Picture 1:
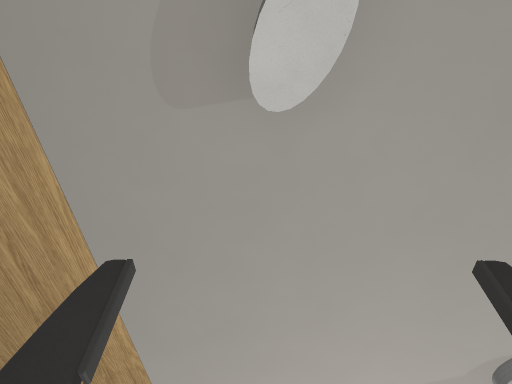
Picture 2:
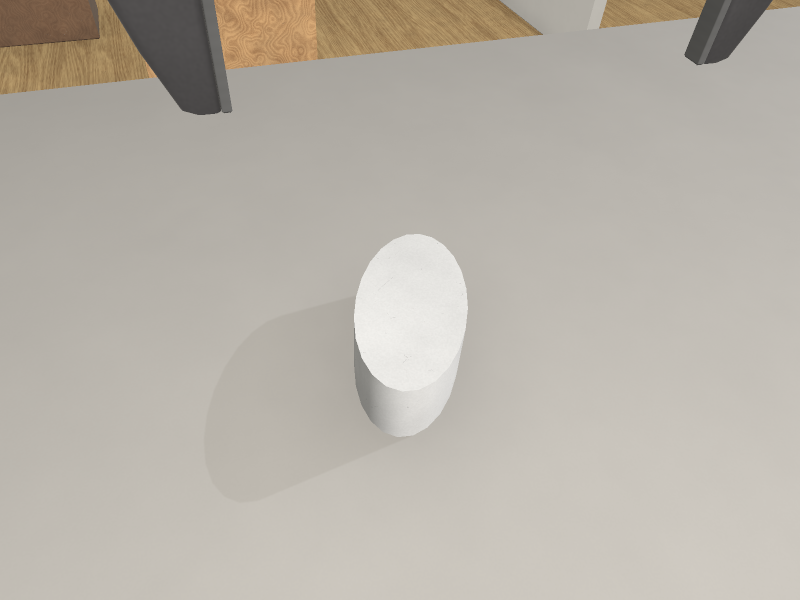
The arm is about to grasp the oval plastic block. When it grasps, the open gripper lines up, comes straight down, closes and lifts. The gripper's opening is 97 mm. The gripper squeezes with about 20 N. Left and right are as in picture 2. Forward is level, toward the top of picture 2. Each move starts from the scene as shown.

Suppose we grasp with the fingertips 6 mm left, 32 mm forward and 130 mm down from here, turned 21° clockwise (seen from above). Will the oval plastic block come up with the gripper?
Yes.

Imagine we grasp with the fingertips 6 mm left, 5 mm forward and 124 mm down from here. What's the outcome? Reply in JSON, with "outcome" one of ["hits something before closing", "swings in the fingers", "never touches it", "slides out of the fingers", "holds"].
{"outcome": "slides out of the fingers"}

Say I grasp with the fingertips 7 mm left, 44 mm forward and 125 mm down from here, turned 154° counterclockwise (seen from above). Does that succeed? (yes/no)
yes
